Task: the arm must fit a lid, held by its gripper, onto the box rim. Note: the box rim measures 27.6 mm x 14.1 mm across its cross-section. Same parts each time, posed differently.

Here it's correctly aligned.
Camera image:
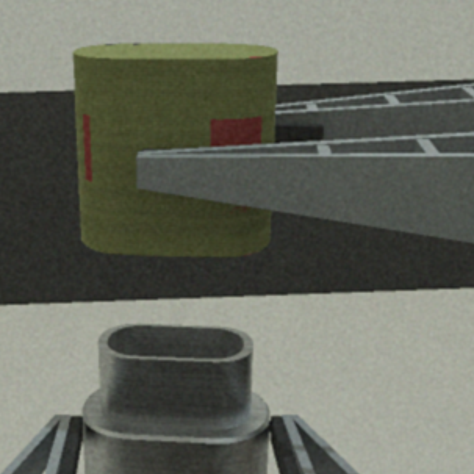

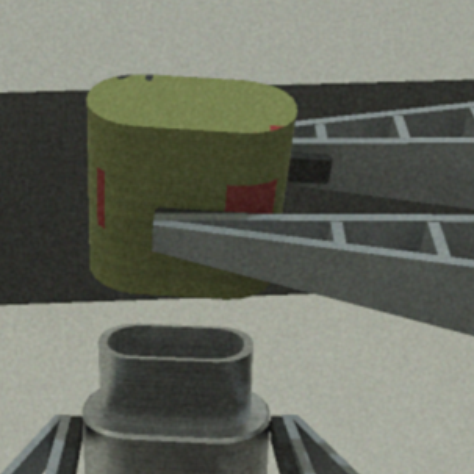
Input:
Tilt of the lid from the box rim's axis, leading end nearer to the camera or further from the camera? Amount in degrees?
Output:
Further, 15 degrees
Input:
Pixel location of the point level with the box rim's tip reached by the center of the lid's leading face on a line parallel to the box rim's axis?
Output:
(181, 337)

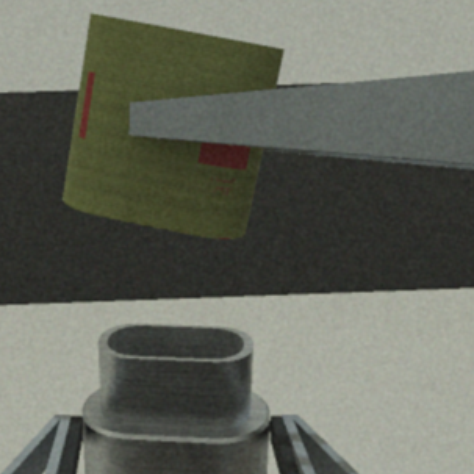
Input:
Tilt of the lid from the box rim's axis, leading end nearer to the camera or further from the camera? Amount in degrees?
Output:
Nearer, 6 degrees
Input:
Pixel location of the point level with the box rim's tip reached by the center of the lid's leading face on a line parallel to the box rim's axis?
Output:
(155, 333)

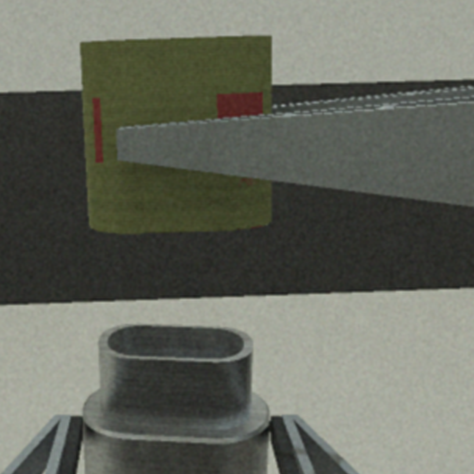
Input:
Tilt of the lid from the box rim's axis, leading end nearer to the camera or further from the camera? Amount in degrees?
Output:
Nearer, 8 degrees
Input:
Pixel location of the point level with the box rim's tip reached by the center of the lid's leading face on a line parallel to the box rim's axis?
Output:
(180, 327)
